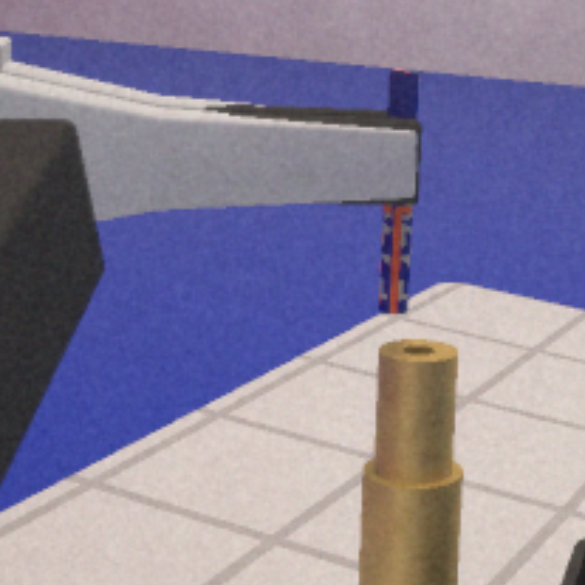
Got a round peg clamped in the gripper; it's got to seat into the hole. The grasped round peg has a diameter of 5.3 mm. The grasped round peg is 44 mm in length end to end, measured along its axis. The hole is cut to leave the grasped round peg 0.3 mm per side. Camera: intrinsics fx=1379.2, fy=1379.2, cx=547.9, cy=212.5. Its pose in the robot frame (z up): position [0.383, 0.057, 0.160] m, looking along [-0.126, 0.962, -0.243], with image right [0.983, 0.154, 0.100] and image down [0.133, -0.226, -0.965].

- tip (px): (393, 310)
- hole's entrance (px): (418, 350)
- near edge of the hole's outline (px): (418, 354)
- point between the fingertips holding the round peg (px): (411, 156)
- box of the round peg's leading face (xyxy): [378, 307, 407, 314]
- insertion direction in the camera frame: [-0.06, 0.98, 0.18]
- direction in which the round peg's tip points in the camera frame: [-0.07, 0.98, 0.18]
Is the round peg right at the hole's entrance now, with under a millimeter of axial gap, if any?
no
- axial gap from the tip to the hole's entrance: 6.0 mm
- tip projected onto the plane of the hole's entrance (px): (391, 342)
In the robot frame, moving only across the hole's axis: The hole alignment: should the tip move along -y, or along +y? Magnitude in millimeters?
3.1 mm -y
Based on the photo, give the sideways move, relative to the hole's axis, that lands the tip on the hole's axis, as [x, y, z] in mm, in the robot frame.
[5.8, -3.1, 0.5]
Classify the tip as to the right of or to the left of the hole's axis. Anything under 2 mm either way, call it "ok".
left
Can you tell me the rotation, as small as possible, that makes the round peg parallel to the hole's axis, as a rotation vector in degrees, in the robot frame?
[0, 0, 0]
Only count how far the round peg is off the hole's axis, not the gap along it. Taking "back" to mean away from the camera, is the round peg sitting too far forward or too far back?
too far back
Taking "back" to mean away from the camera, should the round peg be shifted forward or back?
forward
